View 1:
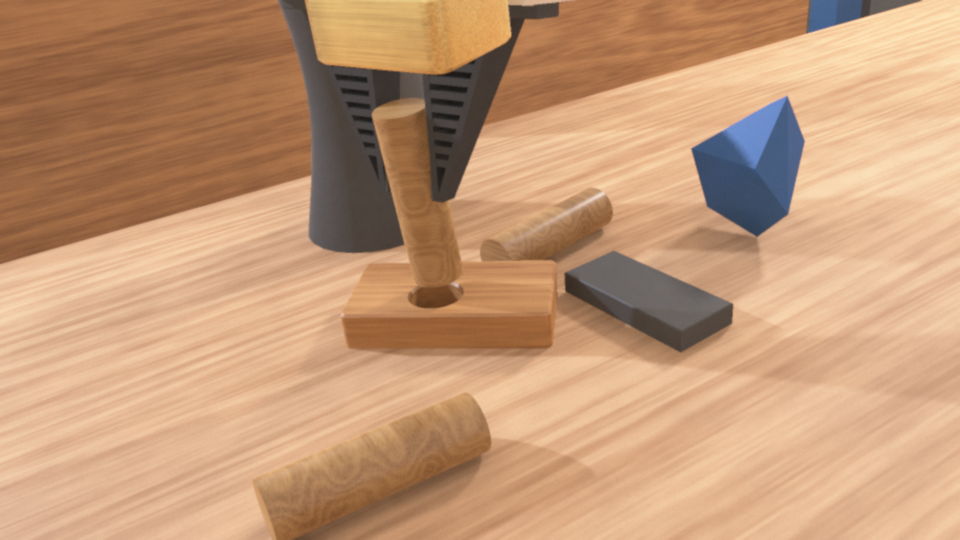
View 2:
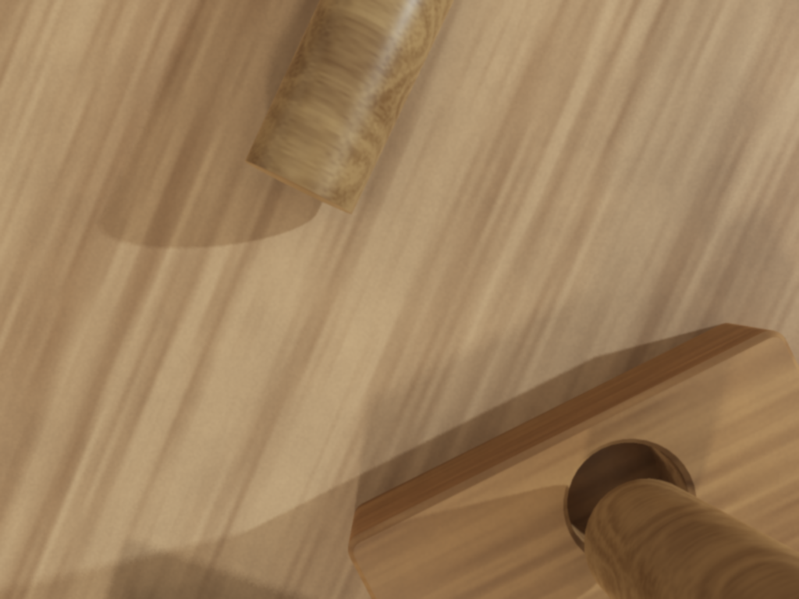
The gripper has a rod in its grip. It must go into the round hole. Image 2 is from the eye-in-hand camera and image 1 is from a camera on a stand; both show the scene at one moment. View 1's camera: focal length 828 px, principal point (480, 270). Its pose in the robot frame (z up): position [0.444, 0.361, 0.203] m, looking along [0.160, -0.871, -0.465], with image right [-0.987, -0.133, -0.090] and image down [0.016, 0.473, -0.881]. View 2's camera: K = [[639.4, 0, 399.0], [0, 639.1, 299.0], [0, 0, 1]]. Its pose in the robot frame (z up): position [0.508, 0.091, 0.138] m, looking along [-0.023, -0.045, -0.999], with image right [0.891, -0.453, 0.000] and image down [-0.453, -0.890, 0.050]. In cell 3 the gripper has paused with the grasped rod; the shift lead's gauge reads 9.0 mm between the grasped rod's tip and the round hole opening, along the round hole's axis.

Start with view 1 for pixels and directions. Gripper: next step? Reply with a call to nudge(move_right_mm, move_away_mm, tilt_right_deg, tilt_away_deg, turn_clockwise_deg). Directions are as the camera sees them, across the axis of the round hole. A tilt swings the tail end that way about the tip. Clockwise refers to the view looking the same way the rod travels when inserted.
nudge(-2.5, -3.0, 5, 2, 0)
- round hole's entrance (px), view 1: (435, 294)
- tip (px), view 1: (438, 273)
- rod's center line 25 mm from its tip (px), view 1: (427, 227)
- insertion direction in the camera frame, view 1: [0.09, 0.88, 0.47]
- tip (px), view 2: (647, 543)
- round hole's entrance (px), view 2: (629, 504)
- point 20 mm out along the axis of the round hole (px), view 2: (672, 548)
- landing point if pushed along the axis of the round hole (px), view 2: (629, 523)
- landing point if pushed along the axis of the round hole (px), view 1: (440, 290)
